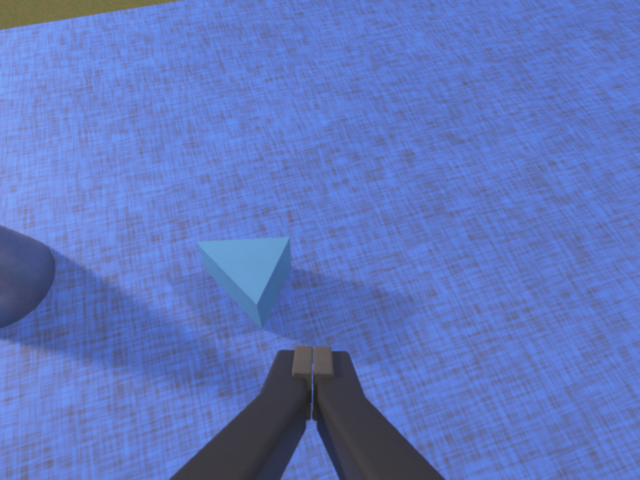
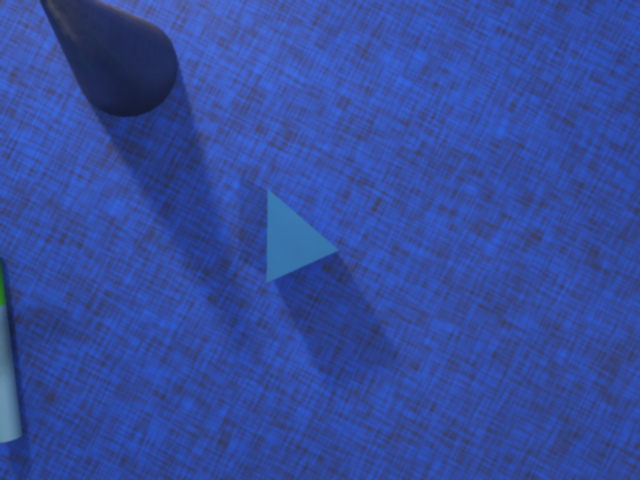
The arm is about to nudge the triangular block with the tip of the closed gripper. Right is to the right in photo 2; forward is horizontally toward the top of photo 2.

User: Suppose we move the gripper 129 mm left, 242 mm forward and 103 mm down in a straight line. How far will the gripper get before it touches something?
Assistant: All the way
